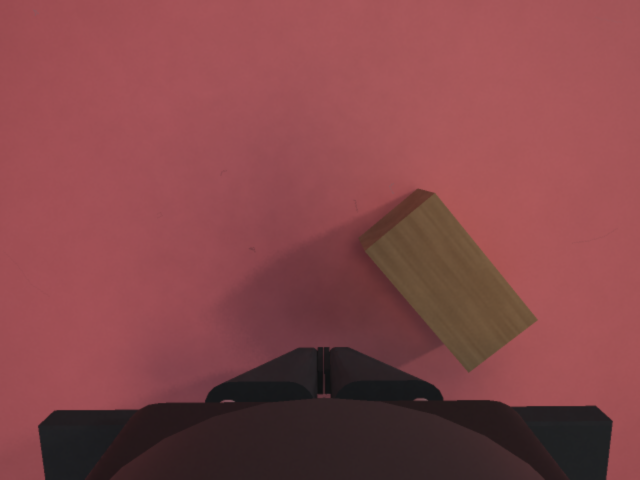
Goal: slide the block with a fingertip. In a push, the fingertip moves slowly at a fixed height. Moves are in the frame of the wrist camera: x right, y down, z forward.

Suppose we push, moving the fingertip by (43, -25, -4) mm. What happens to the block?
It slides, and turns counterclockwise by about 50° (seen from above).

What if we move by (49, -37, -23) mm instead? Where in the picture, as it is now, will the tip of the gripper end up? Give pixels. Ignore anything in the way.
(534, 226)

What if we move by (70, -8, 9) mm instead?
(551, 325)
